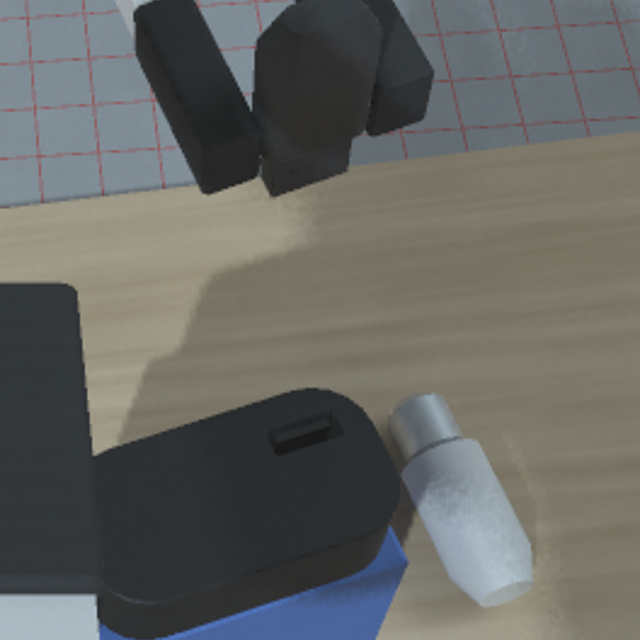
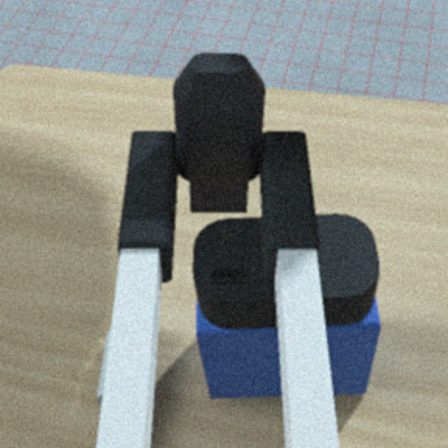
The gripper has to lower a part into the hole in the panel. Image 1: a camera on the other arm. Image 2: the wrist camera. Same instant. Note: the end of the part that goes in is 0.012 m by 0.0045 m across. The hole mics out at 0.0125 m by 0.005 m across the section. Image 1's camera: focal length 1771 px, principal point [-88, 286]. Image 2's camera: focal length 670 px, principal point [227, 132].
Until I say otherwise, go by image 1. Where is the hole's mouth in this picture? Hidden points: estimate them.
[304, 433]

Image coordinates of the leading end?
[303, 173]

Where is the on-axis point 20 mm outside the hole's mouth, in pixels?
[319, 376]

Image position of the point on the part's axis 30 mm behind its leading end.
[316, 54]

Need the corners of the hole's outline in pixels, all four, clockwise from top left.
[264, 431], [333, 409], [345, 434], [276, 456]

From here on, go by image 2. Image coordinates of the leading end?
[218, 205]

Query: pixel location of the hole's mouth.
[232, 275]

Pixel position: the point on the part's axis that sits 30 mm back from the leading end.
[219, 102]

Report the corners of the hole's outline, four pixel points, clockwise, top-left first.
[210, 269], [253, 267], [253, 282], [210, 284]

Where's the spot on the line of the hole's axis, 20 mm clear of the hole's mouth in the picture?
[227, 237]

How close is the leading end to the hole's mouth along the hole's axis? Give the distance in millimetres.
55.9 mm

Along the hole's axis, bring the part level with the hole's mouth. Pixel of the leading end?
[234, 325]

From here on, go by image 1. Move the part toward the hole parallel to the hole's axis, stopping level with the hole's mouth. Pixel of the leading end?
[266, 358]

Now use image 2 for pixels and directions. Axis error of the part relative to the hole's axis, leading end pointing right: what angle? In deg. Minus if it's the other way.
-4.6

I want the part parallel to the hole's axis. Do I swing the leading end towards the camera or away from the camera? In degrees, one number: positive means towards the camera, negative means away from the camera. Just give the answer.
-1.5

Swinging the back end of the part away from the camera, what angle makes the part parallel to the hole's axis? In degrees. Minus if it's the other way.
-1.5

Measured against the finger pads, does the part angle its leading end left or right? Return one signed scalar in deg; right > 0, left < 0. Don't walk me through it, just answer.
0.0

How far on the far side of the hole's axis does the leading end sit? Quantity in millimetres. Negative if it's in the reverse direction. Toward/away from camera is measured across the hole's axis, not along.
-15.4

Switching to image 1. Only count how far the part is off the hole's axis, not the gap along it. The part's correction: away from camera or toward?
Toward the camera.
